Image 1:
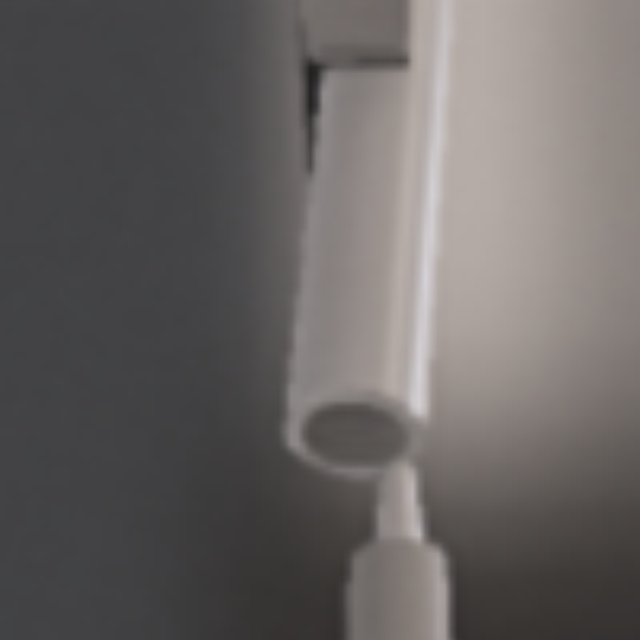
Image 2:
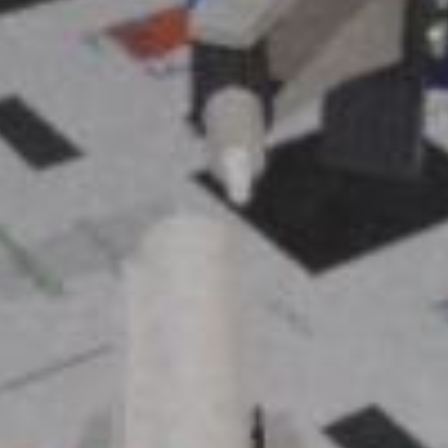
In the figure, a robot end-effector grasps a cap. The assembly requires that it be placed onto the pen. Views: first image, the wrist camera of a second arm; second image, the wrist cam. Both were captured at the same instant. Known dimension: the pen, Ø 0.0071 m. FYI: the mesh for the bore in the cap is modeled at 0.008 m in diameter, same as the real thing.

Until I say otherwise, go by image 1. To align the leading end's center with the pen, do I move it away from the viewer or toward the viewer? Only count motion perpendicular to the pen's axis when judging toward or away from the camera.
toward

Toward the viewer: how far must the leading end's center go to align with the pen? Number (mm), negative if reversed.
5.9

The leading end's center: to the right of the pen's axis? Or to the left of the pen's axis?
left

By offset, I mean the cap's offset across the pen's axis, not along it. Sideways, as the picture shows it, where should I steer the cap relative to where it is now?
Further right

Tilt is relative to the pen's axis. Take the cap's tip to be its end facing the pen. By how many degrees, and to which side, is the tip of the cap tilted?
3° to the left

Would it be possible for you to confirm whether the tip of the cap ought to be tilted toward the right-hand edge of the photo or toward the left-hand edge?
It ought to be tilted toward the right-hand edge.

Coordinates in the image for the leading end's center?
(354, 436)

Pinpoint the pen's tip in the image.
(398, 472)

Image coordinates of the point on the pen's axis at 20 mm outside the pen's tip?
(398, 259)

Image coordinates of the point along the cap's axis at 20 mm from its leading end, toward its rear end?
(371, 235)

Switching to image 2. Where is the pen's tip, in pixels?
(239, 194)

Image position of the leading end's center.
(186, 255)

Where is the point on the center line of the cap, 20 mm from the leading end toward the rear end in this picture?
(190, 351)

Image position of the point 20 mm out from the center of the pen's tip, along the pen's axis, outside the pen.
(246, 290)

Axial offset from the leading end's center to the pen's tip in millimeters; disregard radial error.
7.8 mm

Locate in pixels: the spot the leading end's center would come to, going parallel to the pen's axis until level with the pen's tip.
(185, 219)

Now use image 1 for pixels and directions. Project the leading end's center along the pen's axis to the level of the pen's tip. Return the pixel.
(353, 521)
